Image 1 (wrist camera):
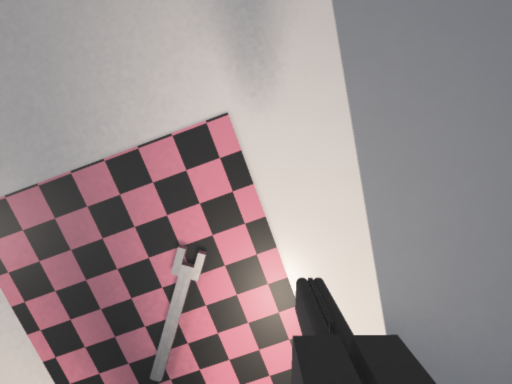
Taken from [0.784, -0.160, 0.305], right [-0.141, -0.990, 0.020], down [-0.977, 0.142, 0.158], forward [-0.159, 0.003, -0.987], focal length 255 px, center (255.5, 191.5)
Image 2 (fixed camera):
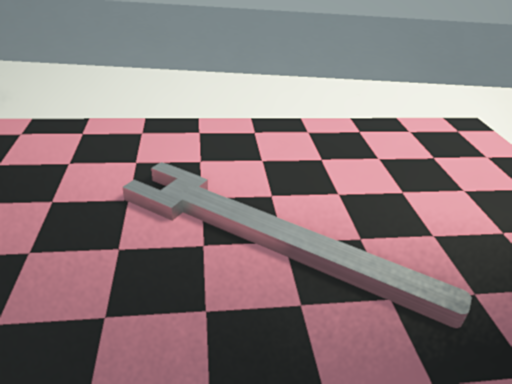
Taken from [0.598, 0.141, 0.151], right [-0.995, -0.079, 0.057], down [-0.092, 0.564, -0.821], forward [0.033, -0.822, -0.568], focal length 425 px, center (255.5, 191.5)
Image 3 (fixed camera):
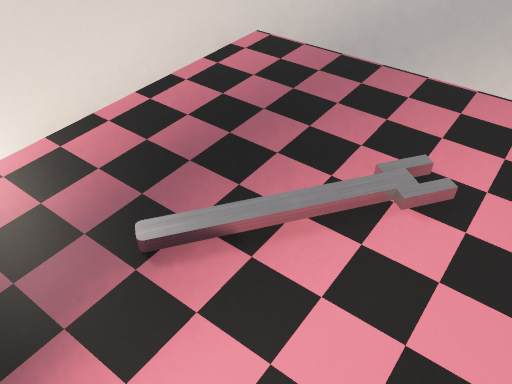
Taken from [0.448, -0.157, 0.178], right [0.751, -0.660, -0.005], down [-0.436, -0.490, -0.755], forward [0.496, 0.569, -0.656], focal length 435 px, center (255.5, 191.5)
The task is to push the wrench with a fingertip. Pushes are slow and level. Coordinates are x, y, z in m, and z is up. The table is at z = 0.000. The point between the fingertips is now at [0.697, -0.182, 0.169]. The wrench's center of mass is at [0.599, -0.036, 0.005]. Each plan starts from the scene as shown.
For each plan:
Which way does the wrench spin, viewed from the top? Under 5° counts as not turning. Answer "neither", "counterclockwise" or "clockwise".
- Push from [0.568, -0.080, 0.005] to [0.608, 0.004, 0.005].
clockwise
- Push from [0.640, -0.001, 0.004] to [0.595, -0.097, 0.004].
clockwise
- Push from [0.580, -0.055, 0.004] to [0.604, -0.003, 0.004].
clockwise
